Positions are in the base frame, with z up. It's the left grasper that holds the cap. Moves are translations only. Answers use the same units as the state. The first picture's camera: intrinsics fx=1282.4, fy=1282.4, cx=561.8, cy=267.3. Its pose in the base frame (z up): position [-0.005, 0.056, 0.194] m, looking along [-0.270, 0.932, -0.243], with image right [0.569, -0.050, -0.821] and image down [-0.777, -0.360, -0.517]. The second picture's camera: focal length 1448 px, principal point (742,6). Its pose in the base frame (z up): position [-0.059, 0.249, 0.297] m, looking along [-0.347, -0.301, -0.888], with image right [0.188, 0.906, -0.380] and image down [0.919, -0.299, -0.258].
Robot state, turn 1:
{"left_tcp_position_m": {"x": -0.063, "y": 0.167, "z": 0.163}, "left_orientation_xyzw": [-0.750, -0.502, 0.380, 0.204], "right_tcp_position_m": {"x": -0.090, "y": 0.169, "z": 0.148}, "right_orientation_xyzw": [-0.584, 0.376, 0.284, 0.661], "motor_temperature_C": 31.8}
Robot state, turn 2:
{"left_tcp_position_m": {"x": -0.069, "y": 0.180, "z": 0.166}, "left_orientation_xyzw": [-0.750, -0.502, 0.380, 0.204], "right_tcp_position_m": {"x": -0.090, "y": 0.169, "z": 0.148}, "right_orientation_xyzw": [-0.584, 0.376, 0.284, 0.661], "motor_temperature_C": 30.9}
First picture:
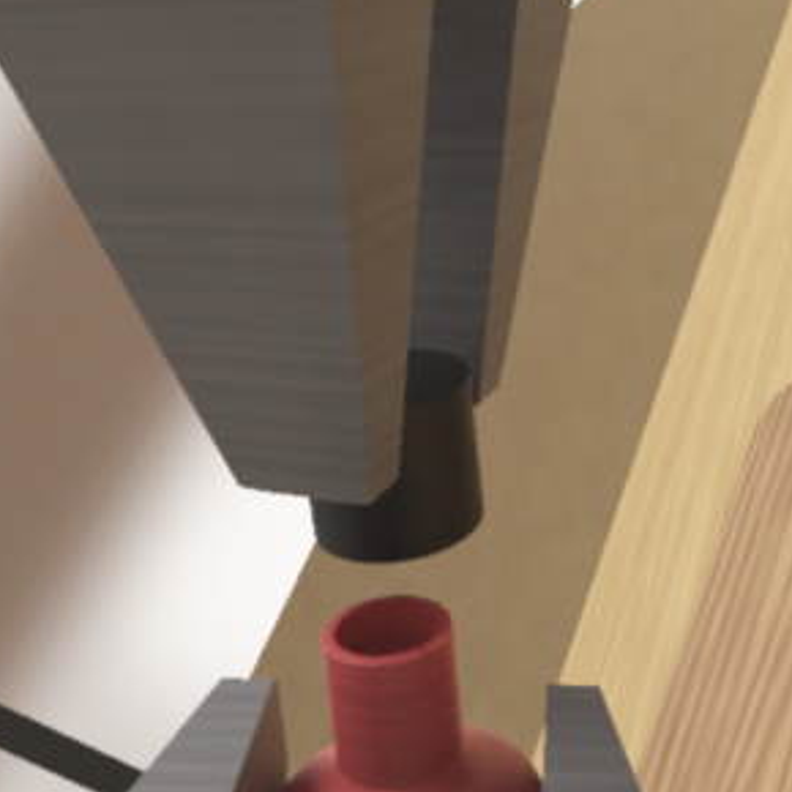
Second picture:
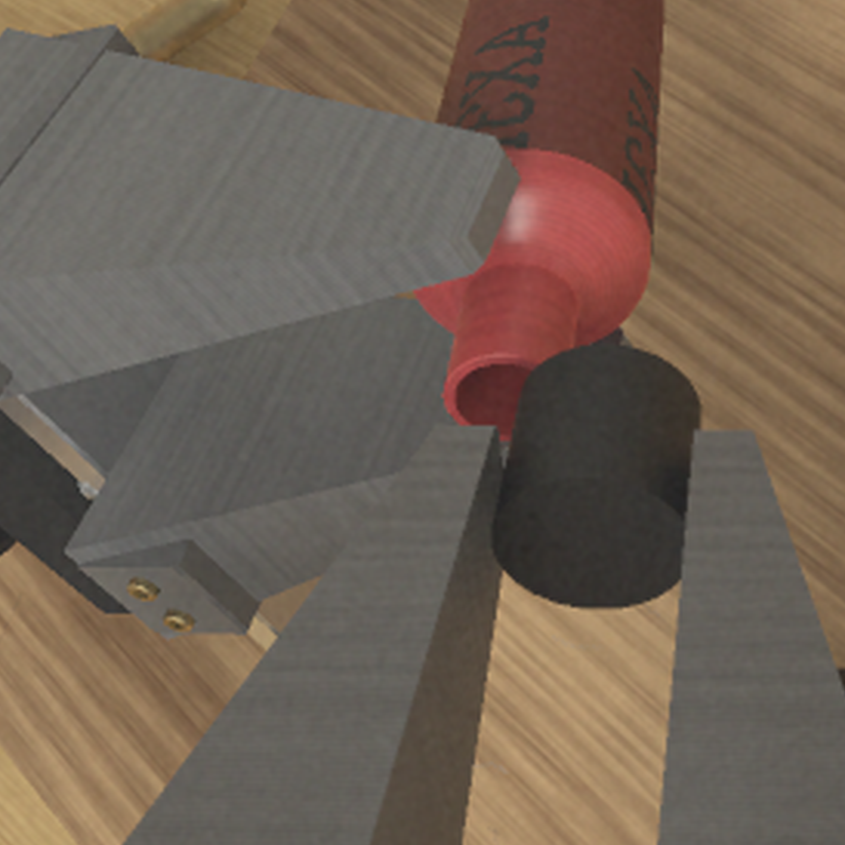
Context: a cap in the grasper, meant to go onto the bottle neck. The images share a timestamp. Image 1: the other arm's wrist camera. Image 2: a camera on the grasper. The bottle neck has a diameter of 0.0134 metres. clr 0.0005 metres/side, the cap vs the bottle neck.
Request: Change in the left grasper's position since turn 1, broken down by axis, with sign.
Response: {"x": -0.006, "y": 0.013, "z": 0.003}
